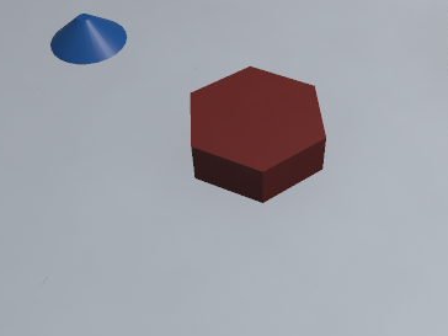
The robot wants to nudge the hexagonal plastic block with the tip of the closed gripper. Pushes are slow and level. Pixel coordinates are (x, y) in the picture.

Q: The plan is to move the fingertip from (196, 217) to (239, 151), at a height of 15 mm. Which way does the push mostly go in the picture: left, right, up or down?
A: up

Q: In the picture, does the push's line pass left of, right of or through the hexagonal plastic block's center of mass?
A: Through it

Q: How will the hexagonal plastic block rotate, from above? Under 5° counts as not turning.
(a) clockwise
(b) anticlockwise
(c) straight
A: c
